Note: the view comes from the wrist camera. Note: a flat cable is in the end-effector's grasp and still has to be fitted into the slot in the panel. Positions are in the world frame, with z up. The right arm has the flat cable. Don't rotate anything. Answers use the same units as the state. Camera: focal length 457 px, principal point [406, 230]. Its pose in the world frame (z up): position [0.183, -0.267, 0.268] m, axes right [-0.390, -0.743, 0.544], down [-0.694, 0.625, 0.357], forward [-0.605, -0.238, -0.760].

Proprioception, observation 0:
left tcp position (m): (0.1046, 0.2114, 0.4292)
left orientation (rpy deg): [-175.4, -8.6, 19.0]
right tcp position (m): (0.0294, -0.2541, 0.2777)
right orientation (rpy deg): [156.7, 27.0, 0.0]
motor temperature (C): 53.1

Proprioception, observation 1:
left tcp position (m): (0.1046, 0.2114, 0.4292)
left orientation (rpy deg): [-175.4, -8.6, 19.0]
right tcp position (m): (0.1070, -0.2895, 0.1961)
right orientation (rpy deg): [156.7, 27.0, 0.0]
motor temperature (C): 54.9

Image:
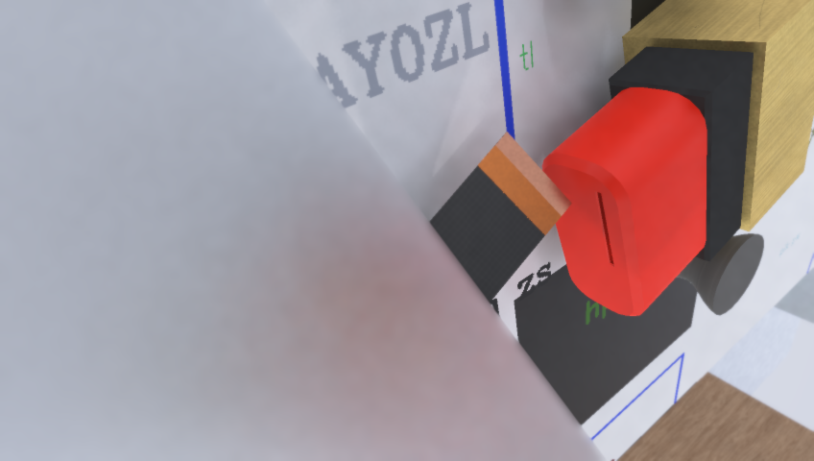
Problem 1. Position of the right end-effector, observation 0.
(0.0294, -0.2541, 0.2777)

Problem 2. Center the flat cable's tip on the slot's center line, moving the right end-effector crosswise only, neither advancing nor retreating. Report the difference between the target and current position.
(-0.0188, 0.0000, 0.0109)

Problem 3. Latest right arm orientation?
[156.7, 27.0, 0.0]
